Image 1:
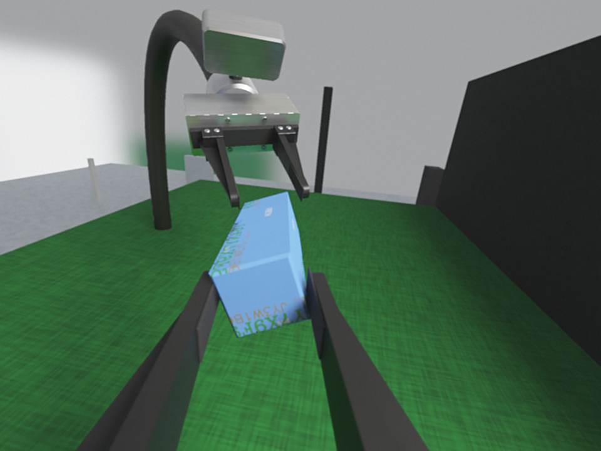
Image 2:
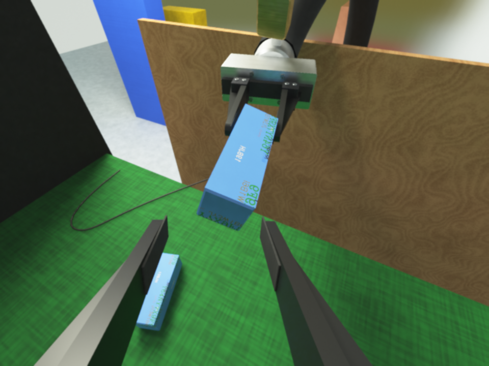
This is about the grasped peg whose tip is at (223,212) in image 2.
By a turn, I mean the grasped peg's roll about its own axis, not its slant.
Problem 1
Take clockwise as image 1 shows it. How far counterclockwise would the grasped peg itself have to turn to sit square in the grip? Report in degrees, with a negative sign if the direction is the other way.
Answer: -19
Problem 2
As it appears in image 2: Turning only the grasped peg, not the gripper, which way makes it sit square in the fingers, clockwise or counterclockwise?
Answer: counterclockwise
